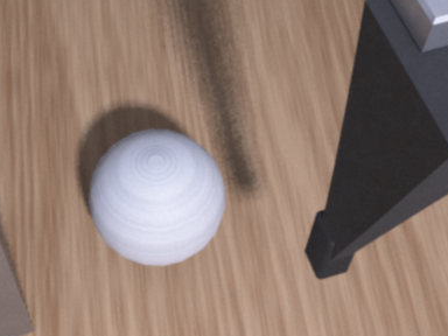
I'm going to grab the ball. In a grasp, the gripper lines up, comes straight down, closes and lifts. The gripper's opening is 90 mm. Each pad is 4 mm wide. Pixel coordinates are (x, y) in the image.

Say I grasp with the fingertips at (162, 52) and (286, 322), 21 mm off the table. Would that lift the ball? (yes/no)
no
